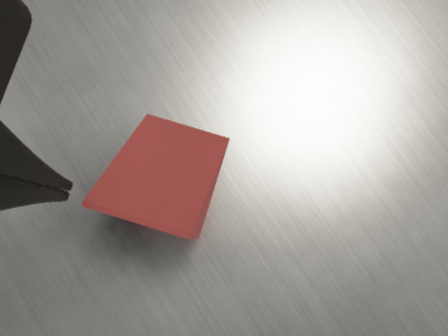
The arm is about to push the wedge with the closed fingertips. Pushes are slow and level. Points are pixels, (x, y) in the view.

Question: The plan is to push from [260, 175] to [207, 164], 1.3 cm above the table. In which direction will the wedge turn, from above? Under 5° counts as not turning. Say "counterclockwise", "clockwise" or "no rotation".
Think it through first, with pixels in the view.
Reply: In the view, it goes mostly left.
The center of mass is at [162, 186].
The push's line passes above the center of mass.
Pushing left, above the center of mass, turns it counterclockwise.
Answer: counterclockwise
